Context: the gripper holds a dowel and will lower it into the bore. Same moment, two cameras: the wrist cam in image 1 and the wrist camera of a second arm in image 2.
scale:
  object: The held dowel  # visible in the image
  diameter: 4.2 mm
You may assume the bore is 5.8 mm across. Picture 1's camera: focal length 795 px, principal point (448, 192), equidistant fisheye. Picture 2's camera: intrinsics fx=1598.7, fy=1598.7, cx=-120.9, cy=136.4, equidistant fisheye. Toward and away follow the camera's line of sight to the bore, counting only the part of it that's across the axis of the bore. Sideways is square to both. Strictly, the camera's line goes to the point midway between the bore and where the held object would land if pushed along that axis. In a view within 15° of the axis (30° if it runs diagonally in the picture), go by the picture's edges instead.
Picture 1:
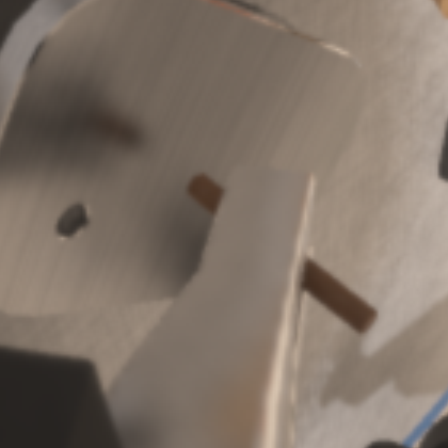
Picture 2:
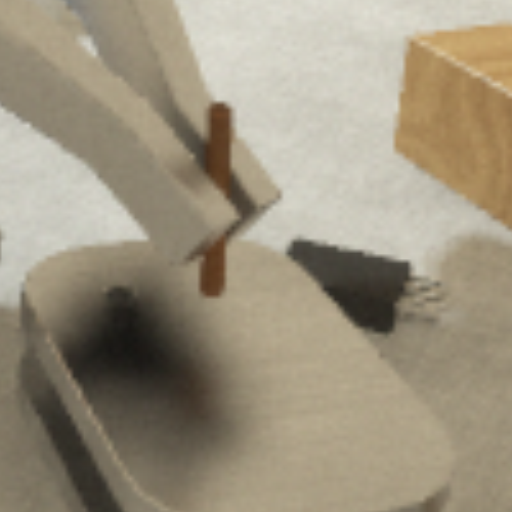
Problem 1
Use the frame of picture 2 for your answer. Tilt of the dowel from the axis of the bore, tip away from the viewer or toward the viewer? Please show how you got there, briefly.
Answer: If it were straight, the dowel would be seen about 61° from end-on
It's seen about 57° from end-on
Its tail end leans 61 - 57 = 4° toward the viewer, so its tip points away from the viewer
Answer: Away
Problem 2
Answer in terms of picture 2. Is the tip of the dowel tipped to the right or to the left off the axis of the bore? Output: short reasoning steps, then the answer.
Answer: Tip at (211, 292)
30 mm back along its center line: (219, 138)
If it were straight, that would be at (228, 132)
The difference has a component of 9.0 px to the left
At about 6.08 px/mm, that's 9.0 / 6.08 = 1.5 mm
Its tail end leans asin(1.5 / 30) = 3° that way, so its tip points to the right
Answer: Right
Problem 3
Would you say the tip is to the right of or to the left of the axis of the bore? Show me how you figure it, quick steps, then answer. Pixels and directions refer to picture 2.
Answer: Tip at (211, 292), bore at (119, 293)
Gap along the axis ≈ 7.1 mm
Pushed straight in, it lands at (207, 328)
Its miss has a component of 90.8 px to the right
Scale that way ≈ 5.62 px/mm
Offset = 90.8 / 5.62 = 16.2 mm
Answer: Right
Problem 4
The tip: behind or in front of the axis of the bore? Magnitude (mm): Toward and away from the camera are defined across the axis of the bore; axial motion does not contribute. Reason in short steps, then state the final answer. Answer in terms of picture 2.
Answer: Picture 2: tip at (211, 292), bore at (119, 293)
Picture 1: tip at (195, 183), bore at (73, 222)
Let g be the gap along the axis, d the offset away from picture 2's camera, and s the offset to the right in picture 2
s ≈ 16.2 mm
In picture 2 it looks 1.3 mm out along the axis: 0.88 g + 0.48 d - 0.02 s = 1.3
In picture 1 it looks 10.5 mm out along the axis: 0.78 g - 0.63 d - 0.06 s = 10.5
Solving: g = 7.0 mm, d = -9.5 mm
Answer: In front, 9.5 mm
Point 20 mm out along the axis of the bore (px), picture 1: (159, 297)
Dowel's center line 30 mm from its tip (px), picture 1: (340, 300)
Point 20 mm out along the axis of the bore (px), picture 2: (127, 193)
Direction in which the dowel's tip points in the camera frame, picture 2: [0.06, 0.88, 0.46]
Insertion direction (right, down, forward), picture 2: [0.00, 0.92, 0.40]
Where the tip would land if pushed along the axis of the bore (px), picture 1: (165, 161)
